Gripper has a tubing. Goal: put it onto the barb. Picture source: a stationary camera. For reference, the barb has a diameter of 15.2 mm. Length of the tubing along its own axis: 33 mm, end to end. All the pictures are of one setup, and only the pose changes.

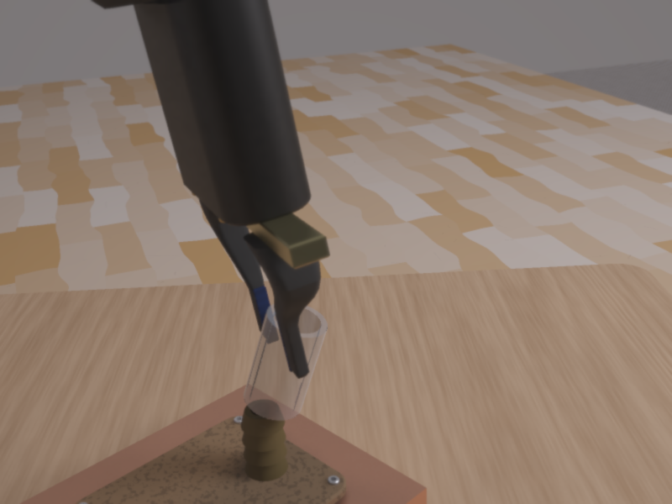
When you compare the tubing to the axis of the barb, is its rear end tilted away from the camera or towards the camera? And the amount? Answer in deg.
Towards, 5 deg
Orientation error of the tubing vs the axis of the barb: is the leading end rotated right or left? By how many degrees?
Left, 17 deg
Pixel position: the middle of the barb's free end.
(261, 409)
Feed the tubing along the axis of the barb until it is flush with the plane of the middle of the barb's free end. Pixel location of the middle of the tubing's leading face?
(273, 413)

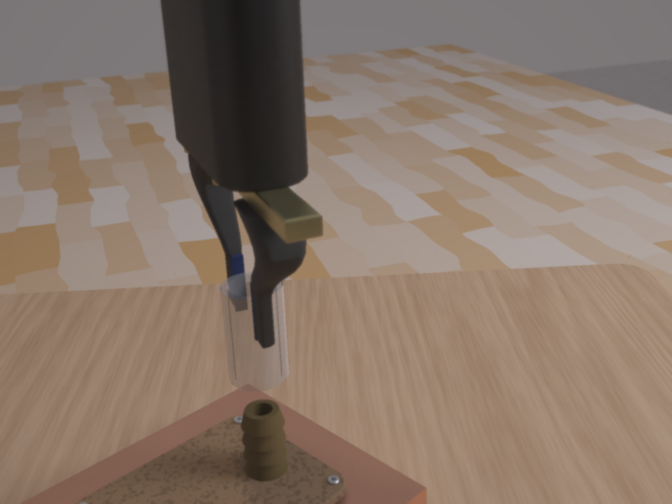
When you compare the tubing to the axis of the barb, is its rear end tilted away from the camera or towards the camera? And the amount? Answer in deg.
0 deg
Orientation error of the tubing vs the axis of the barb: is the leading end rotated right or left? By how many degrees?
0 deg
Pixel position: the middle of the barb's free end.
(261, 409)
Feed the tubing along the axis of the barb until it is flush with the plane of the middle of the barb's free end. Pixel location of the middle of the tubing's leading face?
(261, 409)

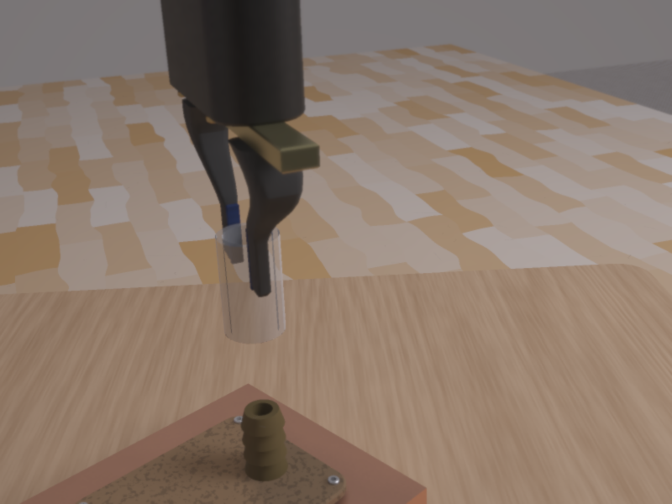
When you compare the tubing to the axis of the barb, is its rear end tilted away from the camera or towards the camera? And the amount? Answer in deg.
0 deg
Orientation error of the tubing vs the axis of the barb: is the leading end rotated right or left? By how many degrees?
0 deg
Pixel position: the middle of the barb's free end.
(261, 409)
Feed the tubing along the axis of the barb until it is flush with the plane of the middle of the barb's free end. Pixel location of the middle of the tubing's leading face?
(261, 409)

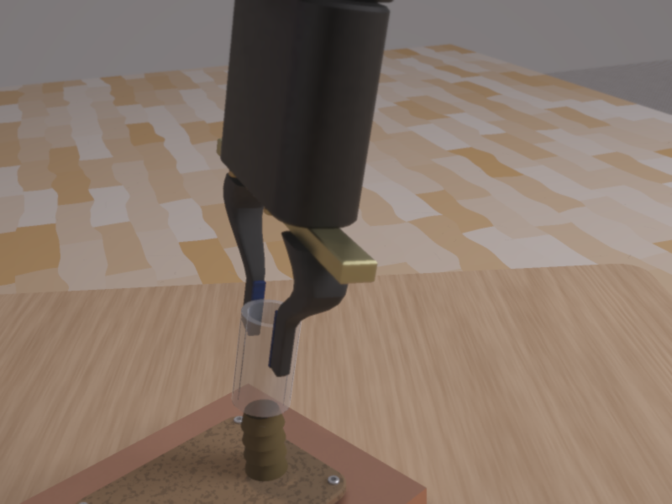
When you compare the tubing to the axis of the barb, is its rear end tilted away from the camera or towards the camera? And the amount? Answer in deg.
Away, 1 deg
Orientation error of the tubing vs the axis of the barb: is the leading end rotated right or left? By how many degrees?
Left, 10 deg
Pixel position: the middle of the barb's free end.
(261, 409)
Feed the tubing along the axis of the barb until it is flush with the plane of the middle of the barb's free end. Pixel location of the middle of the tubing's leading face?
(261, 409)

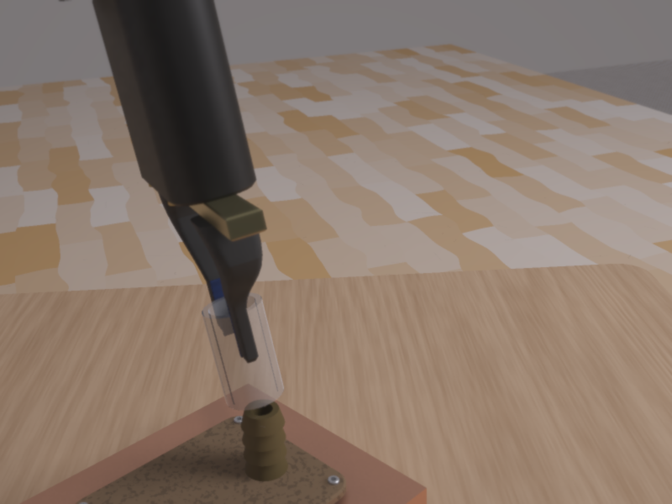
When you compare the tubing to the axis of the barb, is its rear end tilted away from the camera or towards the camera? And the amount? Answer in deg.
Away, 6 deg
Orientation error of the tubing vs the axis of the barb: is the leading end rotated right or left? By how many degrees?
Right, 9 deg
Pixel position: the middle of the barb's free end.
(261, 409)
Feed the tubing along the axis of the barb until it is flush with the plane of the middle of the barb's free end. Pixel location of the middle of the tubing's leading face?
(256, 410)

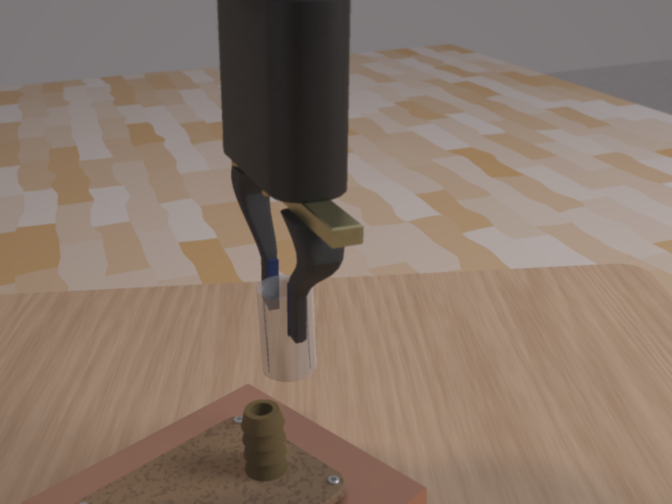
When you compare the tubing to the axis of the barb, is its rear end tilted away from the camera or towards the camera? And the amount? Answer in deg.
0 deg
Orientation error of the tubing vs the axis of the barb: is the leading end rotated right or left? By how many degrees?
0 deg
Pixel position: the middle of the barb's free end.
(261, 409)
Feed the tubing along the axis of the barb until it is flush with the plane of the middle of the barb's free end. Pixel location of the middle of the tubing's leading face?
(289, 368)

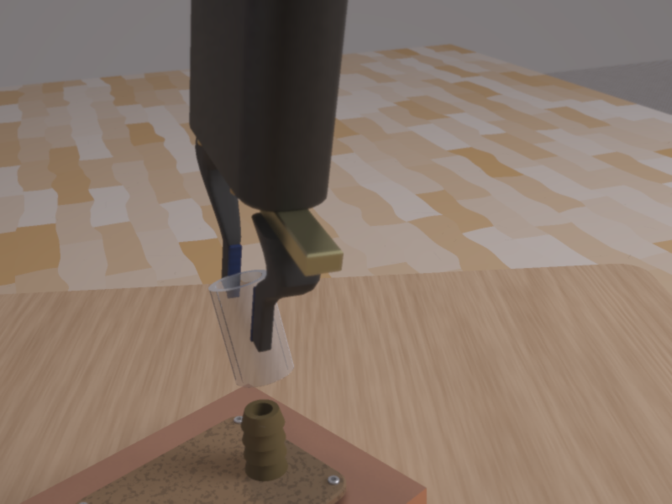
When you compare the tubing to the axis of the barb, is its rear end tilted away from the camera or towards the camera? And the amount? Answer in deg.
Away, 11 deg
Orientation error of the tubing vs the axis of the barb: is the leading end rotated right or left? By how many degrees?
Right, 10 deg
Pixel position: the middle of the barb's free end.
(261, 409)
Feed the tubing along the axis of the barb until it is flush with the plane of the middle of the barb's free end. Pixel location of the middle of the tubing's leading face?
(267, 412)

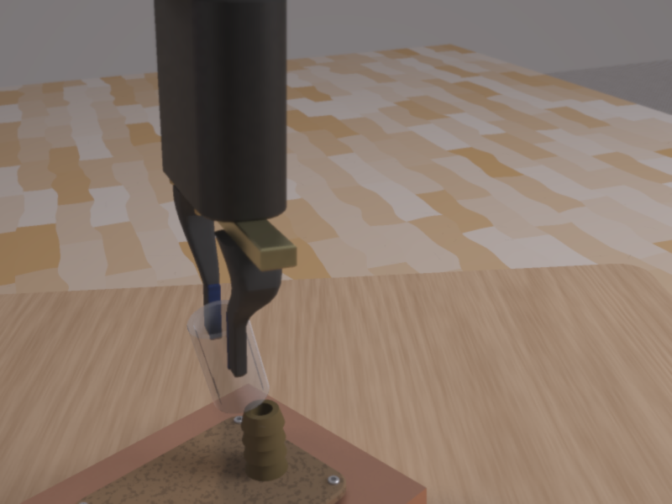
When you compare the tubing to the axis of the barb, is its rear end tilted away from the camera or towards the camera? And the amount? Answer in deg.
Towards, 9 deg
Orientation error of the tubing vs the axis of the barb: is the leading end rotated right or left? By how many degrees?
Right, 10 deg
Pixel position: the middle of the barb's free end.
(261, 409)
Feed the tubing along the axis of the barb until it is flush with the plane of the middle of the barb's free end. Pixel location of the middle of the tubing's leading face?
(241, 398)
